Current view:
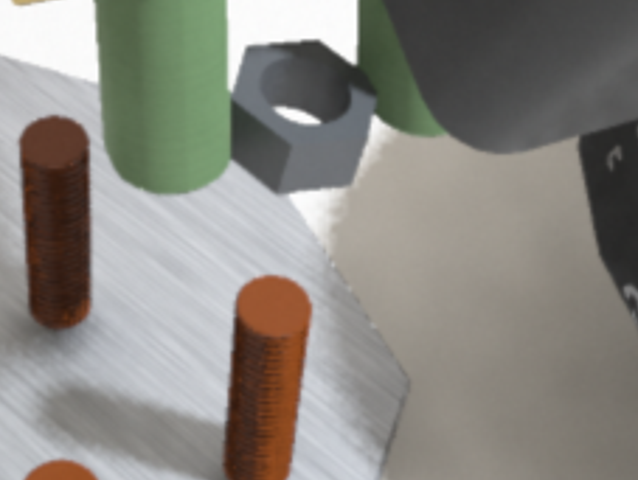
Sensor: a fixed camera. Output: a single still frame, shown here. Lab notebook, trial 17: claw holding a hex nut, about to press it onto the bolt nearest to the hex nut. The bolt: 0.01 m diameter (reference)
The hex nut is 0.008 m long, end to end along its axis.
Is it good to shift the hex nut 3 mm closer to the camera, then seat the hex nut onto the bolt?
Not yet. Swing the hex nut's upper end 8.1° left and 2.7° closer to the camera, pivoting on its lower end. Then make that move, and push it straight on.
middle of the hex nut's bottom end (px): [289, 141]
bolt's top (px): [273, 303]
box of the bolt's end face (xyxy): [236, 273, 311, 334]
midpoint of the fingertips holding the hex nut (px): [294, 128]
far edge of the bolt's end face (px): [276, 273]
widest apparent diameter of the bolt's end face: 76 px
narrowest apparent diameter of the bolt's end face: 61 px
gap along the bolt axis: 27 mm
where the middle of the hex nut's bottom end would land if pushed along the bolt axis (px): [274, 284]
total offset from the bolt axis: 3 mm
